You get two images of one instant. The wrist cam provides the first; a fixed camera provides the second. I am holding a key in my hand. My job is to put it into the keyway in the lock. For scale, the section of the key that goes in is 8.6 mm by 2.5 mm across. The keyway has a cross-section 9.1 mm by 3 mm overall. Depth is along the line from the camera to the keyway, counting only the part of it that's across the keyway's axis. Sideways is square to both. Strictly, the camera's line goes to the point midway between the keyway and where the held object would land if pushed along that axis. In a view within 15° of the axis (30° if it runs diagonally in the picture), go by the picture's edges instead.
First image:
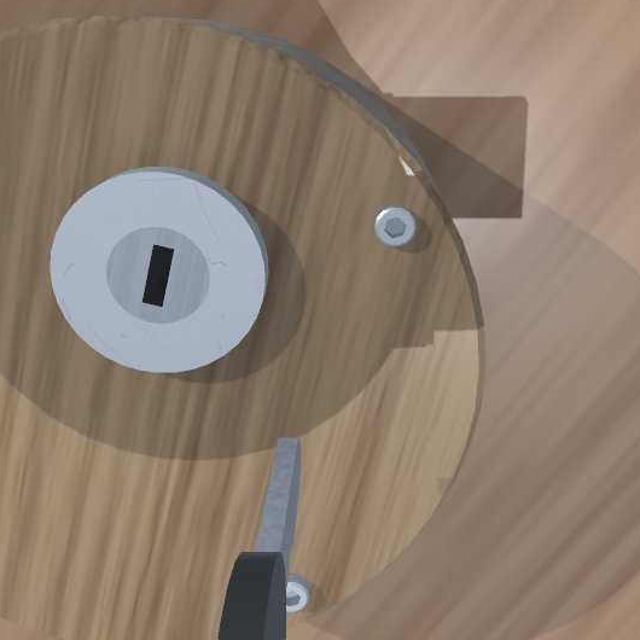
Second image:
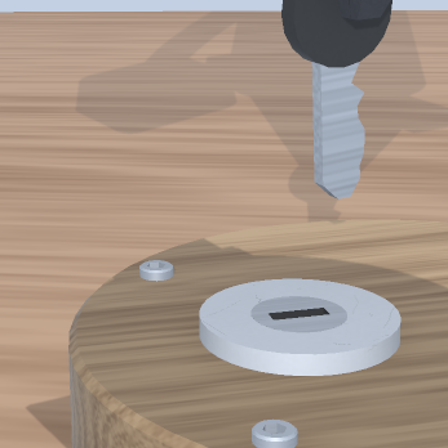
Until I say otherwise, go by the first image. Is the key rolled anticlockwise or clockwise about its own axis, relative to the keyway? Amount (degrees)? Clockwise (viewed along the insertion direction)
15 degrees anticlockwise
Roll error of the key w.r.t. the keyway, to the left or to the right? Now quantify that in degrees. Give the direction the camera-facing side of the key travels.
15 degrees left
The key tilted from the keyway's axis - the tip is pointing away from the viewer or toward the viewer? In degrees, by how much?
2 degrees away
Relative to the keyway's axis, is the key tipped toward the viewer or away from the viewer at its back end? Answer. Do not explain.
toward
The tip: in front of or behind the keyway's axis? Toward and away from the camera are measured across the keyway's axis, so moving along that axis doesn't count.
behind
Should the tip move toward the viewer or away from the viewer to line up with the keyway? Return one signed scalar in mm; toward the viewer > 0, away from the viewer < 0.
12.4
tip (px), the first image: [291, 453]
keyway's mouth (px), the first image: [158, 275]
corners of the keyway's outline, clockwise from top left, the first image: [153, 244], [174, 249], [162, 307], [142, 302]
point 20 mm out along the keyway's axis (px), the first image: [105, 342]
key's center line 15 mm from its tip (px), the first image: [277, 534]
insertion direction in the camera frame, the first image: [-0.01, -0.22, 0.97]
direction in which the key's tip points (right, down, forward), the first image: [-0.01, -0.18, 0.98]
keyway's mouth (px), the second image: [298, 313]
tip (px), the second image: [340, 195]
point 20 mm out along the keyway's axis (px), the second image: [300, 189]
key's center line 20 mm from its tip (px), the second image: [338, 82]
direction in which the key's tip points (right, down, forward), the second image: [0.07, 0.96, 0.29]
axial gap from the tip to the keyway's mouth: 10.4 mm
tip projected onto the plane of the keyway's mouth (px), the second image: [339, 253]
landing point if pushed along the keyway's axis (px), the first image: [298, 409]
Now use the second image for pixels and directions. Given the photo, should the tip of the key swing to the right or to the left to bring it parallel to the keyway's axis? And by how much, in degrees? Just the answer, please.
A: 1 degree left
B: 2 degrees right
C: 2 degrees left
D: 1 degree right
C
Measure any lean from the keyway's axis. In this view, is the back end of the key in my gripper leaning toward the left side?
Yes
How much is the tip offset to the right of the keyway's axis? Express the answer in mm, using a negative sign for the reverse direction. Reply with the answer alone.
6.2
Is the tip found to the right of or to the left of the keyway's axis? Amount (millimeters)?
6.2 mm right
